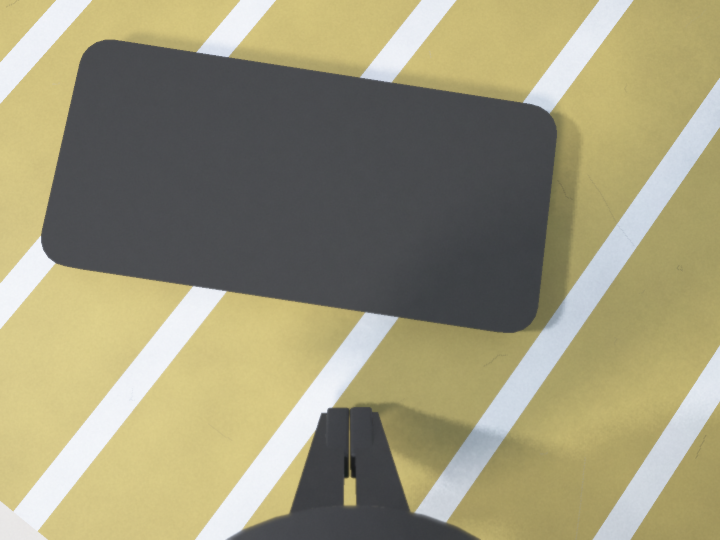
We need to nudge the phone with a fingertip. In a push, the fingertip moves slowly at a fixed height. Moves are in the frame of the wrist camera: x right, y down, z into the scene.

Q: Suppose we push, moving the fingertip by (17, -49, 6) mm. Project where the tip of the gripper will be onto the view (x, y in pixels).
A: (406, 249)

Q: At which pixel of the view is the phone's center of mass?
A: (306, 186)

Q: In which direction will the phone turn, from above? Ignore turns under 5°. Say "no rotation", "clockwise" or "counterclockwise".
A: counterclockwise
